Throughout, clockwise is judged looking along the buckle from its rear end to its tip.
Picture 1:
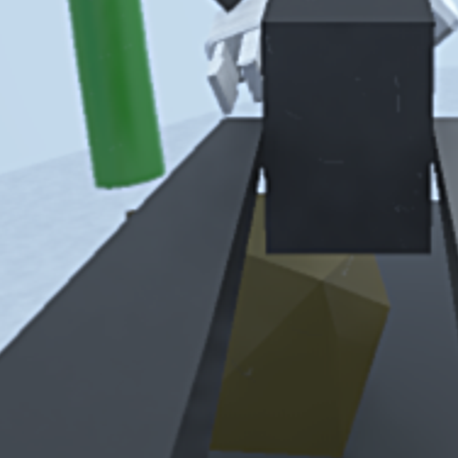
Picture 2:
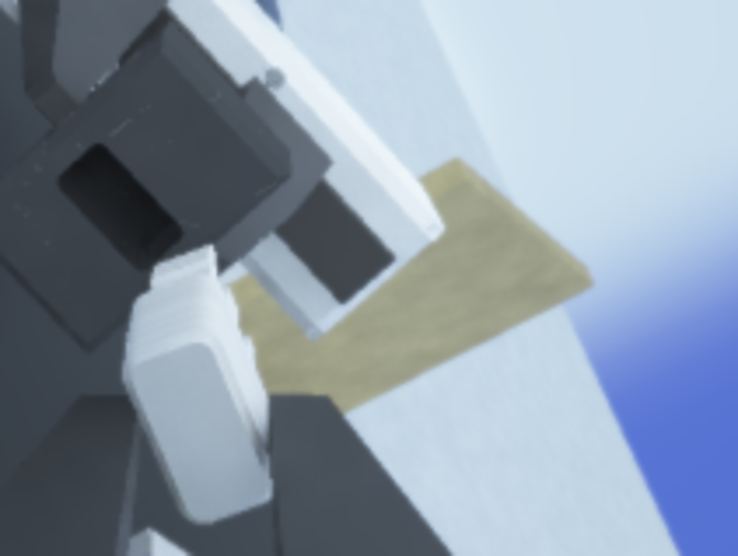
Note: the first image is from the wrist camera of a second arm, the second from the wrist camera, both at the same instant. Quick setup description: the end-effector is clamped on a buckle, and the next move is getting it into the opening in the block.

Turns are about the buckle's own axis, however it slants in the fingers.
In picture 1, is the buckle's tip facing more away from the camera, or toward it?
toward

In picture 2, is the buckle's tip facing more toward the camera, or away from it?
away

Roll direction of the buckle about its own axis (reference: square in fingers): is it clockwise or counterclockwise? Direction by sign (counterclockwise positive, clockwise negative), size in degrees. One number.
21
